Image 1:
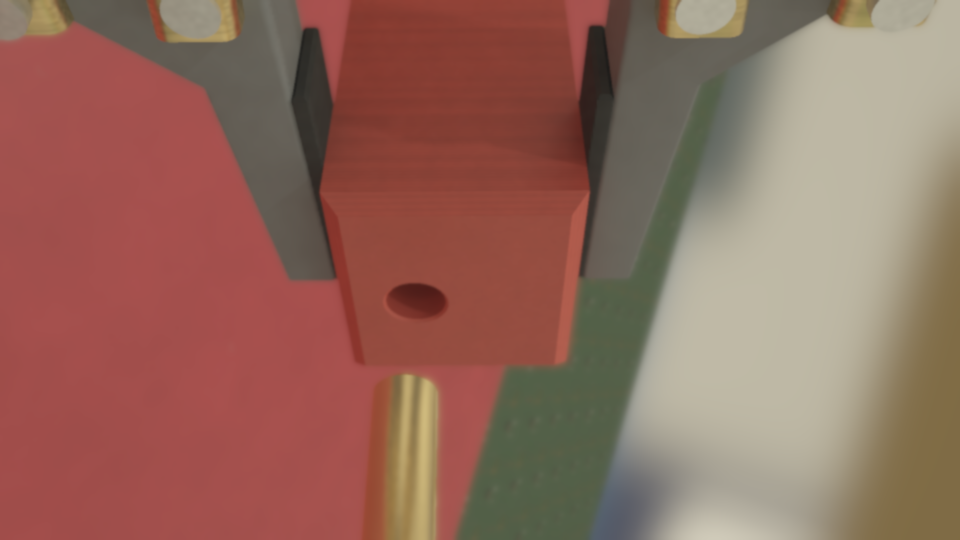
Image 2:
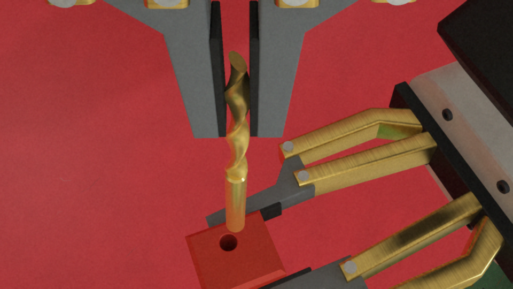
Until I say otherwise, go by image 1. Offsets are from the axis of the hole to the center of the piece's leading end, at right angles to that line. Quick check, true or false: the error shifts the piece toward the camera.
True
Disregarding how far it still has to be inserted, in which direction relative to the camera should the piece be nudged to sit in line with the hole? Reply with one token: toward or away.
away
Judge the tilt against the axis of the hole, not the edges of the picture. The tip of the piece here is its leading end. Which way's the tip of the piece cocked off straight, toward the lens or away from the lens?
Away
